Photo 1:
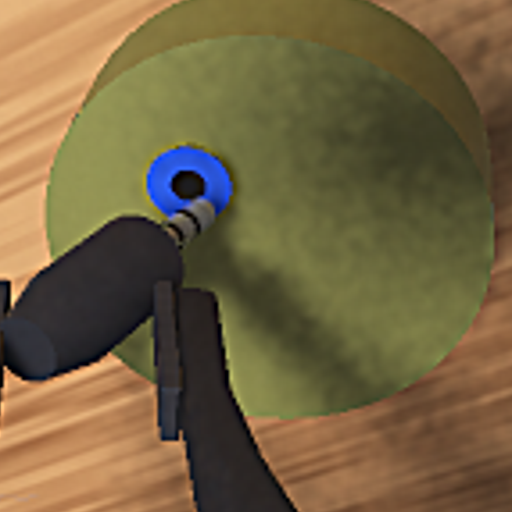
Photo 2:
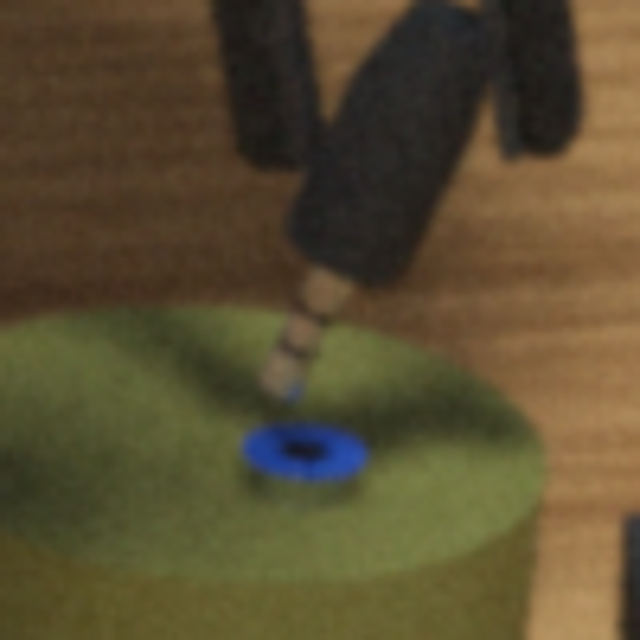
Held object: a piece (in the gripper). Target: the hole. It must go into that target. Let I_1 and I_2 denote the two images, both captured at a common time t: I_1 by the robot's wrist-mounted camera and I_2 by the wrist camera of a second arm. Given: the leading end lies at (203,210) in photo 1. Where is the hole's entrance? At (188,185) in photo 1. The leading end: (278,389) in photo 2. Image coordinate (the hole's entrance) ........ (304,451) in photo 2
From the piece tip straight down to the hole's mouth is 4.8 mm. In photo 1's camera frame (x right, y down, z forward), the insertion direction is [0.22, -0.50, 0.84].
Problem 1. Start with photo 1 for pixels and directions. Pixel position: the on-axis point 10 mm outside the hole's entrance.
(173,229)

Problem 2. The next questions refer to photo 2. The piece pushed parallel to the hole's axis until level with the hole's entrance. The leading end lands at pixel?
(273,445)

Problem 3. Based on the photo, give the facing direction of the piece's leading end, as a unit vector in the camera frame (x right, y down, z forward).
[-0.36, 0.79, 0.50]

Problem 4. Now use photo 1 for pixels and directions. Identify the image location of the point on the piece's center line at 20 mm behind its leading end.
(110,284)

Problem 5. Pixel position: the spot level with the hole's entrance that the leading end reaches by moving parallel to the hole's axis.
(210,189)

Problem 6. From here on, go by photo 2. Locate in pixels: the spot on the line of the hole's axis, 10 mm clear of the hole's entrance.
(314,334)
